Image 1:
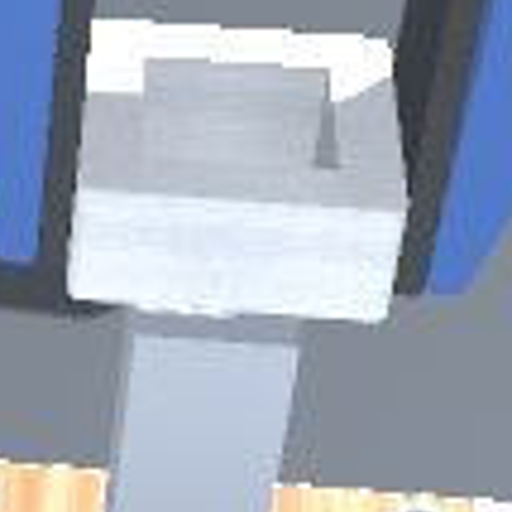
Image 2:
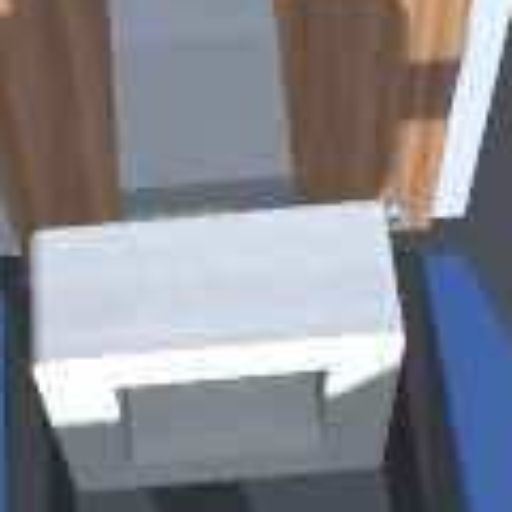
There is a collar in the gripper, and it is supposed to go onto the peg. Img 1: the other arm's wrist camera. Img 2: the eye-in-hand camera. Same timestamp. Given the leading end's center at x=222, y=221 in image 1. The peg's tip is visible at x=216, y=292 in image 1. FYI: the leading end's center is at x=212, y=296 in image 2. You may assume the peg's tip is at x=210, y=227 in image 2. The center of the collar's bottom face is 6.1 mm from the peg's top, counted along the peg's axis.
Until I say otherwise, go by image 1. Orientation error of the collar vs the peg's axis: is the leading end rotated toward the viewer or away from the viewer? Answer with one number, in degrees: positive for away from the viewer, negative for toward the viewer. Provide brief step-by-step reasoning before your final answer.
If it were straight, the collar would be seen about 56° from end-on
It's seen about 56° from end-on
Its rear end leans 56 - 56 = 0°
So: 0
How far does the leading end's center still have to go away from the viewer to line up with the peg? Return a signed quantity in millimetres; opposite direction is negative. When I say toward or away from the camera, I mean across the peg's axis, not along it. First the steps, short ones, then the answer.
Image 1: leading end at x=222, y=221, peg at x=216, y=292
Image 2: leading end at x=212, y=296, peg at x=210, y=227
Let g be the gap along the axis, d the offset away from image 1's camera, and s the offset to the right in image 1
s ≈ -0.3 mm
In image 1 it looks 5.4 mm out along the axis: 0.81 g + 0.58 d = 5.4
In image 2 it looks 5.0 mm out along the axis: 0.86 g - 0.51 d + 0.05 s = 5.0
Solving: g = 6.2 mm, d = 0.6 mm
So: -0.6
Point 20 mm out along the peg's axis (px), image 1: x=249, y=67
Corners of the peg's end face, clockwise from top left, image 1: x=135, y=240, x=293, y=251, x=300, y=347, x=135, y=335
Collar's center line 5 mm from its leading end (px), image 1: x=230, y=165
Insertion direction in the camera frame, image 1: [-0.02, 0.76, 0.65]
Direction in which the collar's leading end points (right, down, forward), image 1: [-0.02, 0.76, 0.65]
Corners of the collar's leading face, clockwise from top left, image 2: x=27, y=228, x=385, y=195, x=364, y=351, x=73, y=377
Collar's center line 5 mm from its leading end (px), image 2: x=218, y=358
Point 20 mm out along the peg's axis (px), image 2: x=232, y=479
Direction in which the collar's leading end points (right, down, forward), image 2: [-0.07, -0.89, 0.46]
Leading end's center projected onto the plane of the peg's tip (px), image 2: x=206, y=223
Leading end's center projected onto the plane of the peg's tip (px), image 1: x=212, y=287
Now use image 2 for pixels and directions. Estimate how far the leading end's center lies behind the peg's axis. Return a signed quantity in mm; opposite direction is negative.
-0.6
